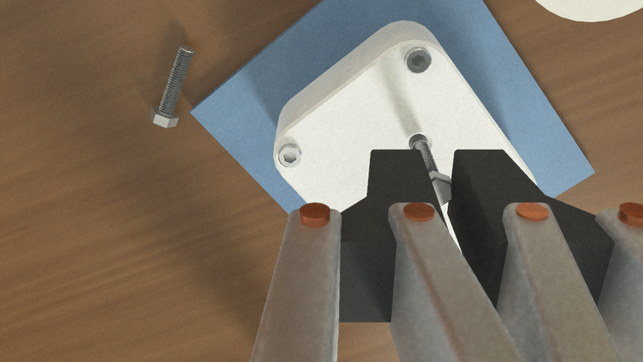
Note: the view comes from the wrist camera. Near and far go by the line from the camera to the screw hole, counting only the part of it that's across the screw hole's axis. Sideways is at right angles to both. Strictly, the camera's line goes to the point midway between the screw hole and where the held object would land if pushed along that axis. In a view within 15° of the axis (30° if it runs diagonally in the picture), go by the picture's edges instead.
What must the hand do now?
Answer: It's lined up and straight, so slide it straight in.
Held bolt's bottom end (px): (420, 148)
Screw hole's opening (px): (418, 144)
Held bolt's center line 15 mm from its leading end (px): (431, 179)
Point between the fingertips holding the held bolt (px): (434, 183)
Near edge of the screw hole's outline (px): (415, 136)
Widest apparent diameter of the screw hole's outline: 20 px
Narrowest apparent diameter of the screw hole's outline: 17 px
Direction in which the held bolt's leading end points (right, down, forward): [0.00, -0.47, 0.88]
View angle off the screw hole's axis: 26°
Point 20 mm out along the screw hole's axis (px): (433, 186)
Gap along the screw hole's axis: 2 mm
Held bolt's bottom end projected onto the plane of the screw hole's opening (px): (418, 144)
